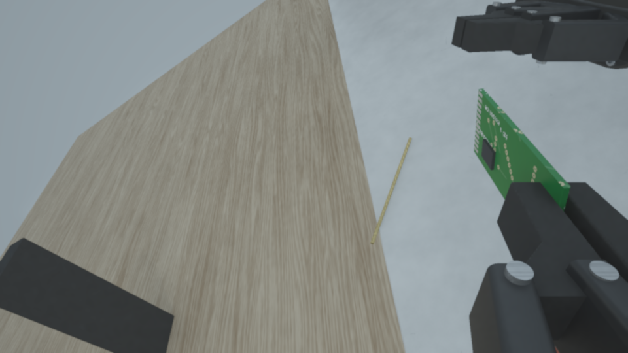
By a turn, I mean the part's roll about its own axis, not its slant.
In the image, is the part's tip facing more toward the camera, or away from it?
away
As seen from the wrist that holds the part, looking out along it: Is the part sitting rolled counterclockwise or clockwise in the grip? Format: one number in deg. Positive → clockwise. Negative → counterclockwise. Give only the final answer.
-10
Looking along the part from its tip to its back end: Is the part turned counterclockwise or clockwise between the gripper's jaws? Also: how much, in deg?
10° clockwise
